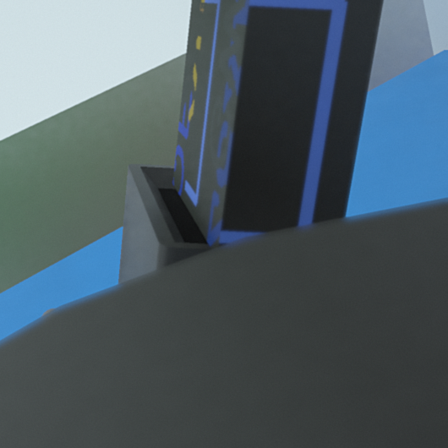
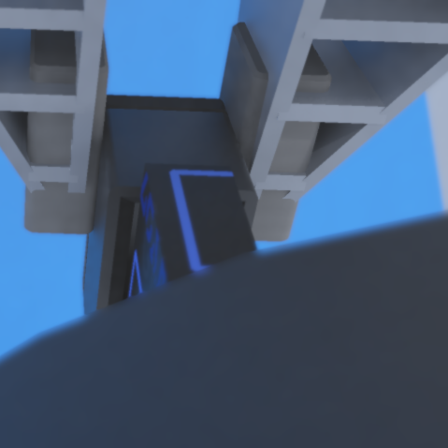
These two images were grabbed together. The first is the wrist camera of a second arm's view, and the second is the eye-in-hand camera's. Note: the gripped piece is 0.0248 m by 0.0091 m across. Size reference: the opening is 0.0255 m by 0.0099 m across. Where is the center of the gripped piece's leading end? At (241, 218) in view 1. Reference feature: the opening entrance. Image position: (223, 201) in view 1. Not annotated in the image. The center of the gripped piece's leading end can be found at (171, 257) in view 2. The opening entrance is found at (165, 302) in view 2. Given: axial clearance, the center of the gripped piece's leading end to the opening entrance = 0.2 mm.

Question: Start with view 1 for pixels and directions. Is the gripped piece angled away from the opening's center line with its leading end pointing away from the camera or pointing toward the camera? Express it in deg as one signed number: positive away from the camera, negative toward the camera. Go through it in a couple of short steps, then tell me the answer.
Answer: If it were straight, the gripped piece would be seen about 75° from end-on
It's seen about 75° from end-on
Its tail end leans 75 - 75 = 0°
Answer: 0
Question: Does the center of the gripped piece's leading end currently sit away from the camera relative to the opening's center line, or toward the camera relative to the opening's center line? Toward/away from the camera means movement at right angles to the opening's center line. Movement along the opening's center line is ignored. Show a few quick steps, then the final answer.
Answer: View 1: leading end at (241, 218), opening at (223, 201)
View 2: leading end at (171, 257), opening at (165, 302)
Let g be the gap along the axis, d the offset away from view 1's camera, and s the offset to the right in view 1
s ≈ 1.8 mm
In view 1 it looks -1.4 mm out along the axis: 0.97 g + 0.24 d = -1.4
In view 2 it looks -5.1 mm out along the axis: 0.64 g + 0.68 d - 0.37 s = -5.1
Solving: g = 0.2 mm, d = -6.7 mm
Answer: Toward
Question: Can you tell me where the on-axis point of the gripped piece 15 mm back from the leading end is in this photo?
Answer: (263, 49)
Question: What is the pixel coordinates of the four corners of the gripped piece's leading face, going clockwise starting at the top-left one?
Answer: (172, 184), (258, 189), (336, 265), (216, 259)
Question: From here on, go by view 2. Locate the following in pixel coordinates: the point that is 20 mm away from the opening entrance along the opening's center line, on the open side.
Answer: (186, 424)
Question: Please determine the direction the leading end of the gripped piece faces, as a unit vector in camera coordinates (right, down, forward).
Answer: [0.03, -0.61, 0.79]
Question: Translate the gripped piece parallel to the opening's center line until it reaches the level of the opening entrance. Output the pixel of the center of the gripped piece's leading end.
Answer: (171, 256)
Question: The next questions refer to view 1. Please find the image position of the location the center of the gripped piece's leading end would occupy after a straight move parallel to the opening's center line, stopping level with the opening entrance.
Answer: (241, 220)
